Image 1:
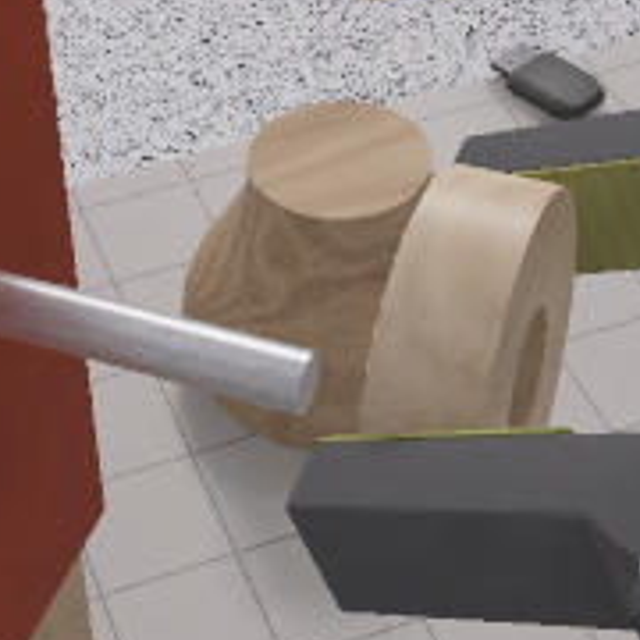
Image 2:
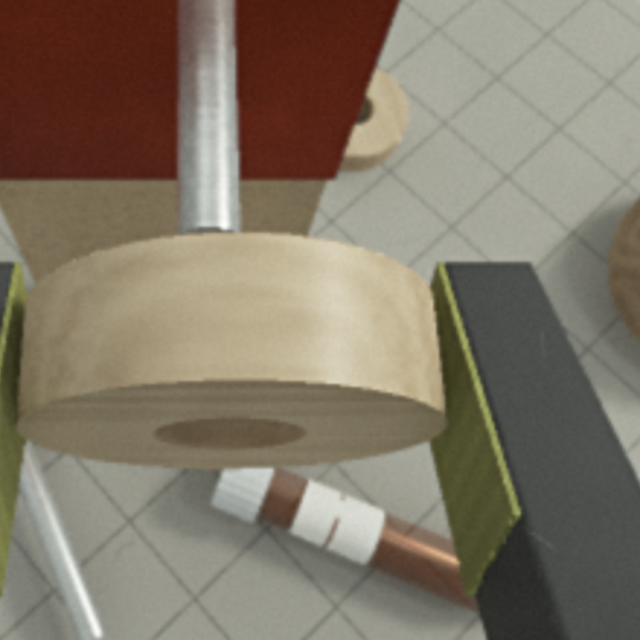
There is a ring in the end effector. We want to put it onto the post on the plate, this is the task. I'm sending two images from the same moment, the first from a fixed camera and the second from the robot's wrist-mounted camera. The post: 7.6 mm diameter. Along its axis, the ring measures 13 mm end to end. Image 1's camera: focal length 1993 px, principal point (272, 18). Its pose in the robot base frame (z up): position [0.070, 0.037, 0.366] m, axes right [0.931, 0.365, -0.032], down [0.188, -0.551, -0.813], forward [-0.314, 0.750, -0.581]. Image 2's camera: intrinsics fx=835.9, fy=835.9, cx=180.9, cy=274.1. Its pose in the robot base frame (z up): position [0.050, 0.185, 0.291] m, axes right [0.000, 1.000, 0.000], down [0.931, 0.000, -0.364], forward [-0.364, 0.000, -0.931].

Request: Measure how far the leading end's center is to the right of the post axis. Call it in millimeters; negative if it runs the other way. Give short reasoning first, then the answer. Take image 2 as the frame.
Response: Leading end at (226, 315), post at (209, 239)
Gap along the axis ≈ 12.6 mm
Pushed straight on, it lands at (224, 209)
Its miss has a component of 15.7 px to the right
Scale that way ≈ 8.52 px/mm
Offset = 15.7 / 8.52 = 1.8 mm
Final answer: +1.8

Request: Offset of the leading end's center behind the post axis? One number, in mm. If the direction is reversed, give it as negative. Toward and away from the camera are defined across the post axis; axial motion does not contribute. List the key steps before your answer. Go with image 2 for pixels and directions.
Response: Image 2: leading end at (226, 315), post at (209, 239)
Image 1: leading end at (417, 349), post at (308, 383)
Let g be the gap along the axis, d the offset away from image 2's camera, and s the offset to the right in image 2
s ≈ 1.8 mm
In image 2 it looks 8.2 mm out along the axis: 0.92 g + 0.4 d = 8.2
In image 1 it looks -6.7 mm across the axis (down is positive): 0.63 d - 0.77 s = -6.7
Solving: g = 12.6 mm, d = -8.4 mm
Final answer: -8.4
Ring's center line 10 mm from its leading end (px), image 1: (503, 369)
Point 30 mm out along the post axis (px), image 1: (561, 450)
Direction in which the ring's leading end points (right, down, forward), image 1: [-0.93, -0.18, 0.33]
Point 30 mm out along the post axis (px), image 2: (212, 491)
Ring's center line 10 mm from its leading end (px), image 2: (228, 407)
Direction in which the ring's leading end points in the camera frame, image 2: [0.00, -0.92, 0.38]
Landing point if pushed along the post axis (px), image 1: (311, 322)

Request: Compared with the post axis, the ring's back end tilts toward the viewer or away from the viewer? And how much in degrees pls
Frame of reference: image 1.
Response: 1 degree toward
